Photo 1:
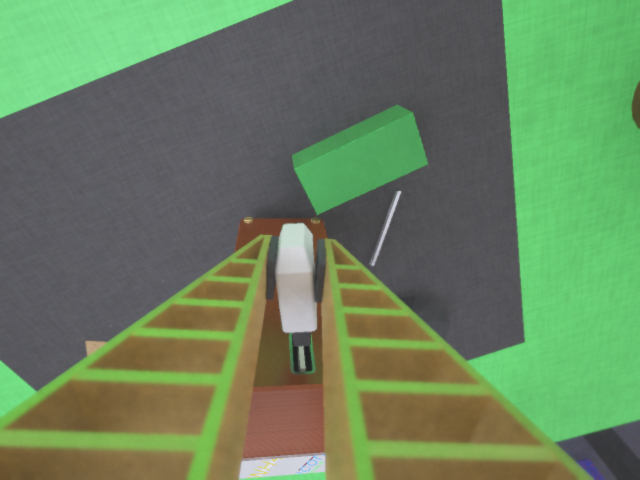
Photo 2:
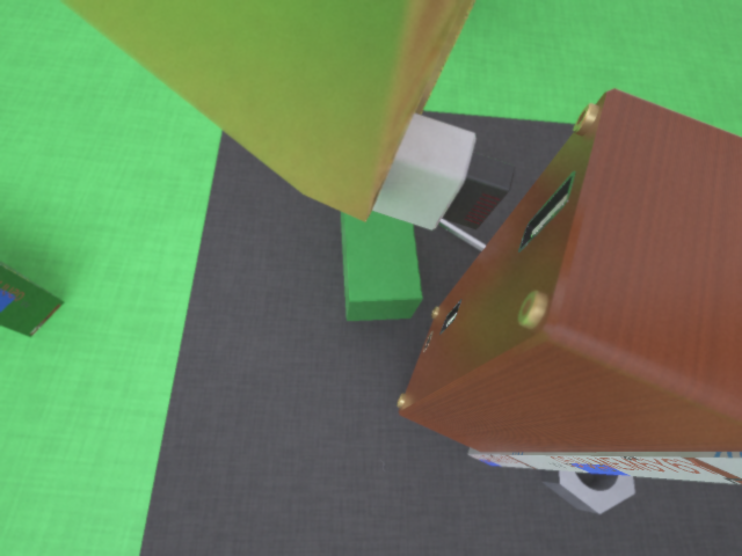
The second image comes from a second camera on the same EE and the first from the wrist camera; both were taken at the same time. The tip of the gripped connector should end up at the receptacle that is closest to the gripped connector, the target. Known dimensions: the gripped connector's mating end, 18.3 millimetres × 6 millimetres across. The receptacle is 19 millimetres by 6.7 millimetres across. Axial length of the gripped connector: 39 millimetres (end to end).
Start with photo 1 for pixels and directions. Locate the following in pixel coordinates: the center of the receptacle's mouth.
[301, 351]

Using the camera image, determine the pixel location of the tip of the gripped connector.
[302, 327]

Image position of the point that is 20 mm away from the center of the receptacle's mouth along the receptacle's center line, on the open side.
[303, 309]

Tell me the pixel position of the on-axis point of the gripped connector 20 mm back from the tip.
[298, 283]

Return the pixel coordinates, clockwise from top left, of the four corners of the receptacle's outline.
[291, 333], [308, 333], [313, 371], [293, 372]

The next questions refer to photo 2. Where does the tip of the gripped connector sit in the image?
[494, 200]

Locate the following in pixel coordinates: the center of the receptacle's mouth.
[544, 215]

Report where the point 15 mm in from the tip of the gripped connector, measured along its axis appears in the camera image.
[425, 178]

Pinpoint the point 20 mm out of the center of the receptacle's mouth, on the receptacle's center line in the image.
[451, 177]

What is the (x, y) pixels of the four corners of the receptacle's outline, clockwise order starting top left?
[573, 174], [565, 202], [519, 249], [527, 225]

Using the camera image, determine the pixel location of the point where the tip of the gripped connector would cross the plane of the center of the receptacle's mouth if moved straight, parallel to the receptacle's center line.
[540, 219]

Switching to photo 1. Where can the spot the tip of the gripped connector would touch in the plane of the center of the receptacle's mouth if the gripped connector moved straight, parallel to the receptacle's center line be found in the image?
[301, 347]

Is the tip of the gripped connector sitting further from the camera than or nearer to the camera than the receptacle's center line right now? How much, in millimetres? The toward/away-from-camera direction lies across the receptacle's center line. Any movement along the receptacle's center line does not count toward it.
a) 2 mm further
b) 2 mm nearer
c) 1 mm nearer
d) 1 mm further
a

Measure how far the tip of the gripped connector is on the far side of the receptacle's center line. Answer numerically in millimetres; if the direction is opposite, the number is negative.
2

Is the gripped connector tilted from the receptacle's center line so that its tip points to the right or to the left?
right

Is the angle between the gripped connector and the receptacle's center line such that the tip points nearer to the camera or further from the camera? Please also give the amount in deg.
further, 3°

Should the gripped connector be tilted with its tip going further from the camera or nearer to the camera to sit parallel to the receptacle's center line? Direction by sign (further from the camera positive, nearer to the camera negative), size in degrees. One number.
-3

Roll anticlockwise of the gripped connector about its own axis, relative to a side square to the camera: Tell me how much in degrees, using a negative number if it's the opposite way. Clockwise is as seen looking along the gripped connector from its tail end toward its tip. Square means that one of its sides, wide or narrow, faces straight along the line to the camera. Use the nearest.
-5

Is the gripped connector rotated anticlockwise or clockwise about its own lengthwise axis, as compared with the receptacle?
clockwise

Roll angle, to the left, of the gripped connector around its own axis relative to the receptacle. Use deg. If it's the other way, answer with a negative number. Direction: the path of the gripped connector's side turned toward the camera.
5

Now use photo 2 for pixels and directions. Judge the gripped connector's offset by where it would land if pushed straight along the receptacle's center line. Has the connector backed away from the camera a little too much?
Yes

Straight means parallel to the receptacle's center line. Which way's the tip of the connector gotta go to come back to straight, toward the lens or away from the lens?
Toward

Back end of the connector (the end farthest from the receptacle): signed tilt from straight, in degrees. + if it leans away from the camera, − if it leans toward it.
-6°

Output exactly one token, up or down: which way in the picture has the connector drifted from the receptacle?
down

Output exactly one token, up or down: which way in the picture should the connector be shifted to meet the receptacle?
up
